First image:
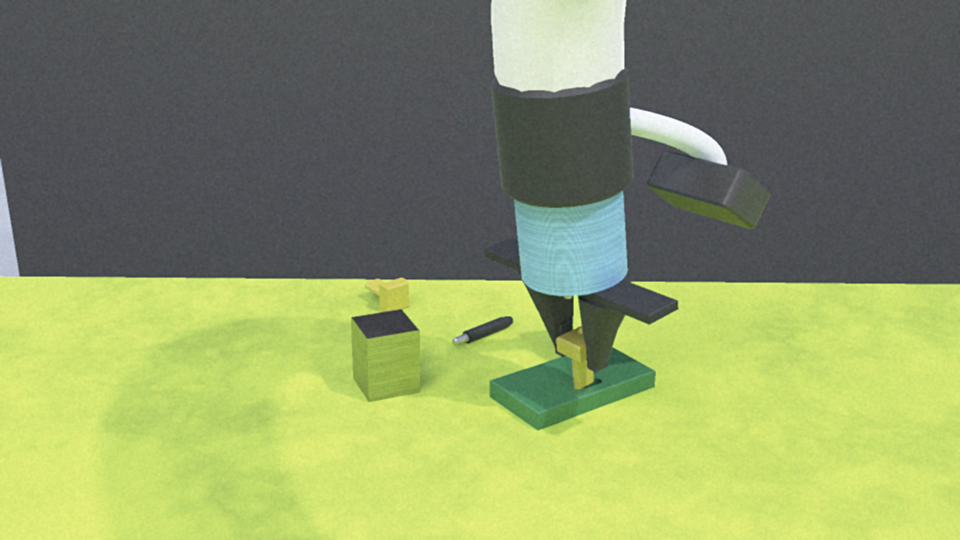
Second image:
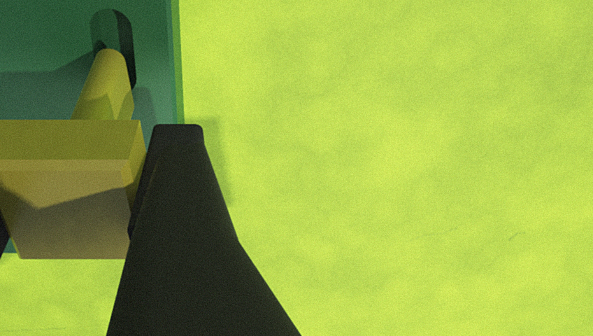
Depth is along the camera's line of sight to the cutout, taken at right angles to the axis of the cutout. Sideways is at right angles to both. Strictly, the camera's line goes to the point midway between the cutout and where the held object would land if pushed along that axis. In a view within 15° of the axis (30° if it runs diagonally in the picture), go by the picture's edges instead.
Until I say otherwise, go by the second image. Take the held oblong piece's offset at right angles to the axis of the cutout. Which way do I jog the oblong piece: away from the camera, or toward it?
toward
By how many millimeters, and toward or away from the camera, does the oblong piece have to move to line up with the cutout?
4.7 mm toward the camera.
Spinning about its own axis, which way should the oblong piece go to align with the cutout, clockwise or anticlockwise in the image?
It should go clockwise.
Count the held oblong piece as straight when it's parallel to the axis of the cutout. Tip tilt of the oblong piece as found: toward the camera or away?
As found, the tip is tilted 7° toward the camera.
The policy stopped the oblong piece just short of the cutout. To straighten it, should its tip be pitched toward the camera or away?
Its tip should be pitched away from the camera.
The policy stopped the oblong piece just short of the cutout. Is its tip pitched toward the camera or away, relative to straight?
Its tip is pitched toward the camera.
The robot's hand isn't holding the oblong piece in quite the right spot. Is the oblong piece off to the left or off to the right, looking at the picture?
It's off to the right.
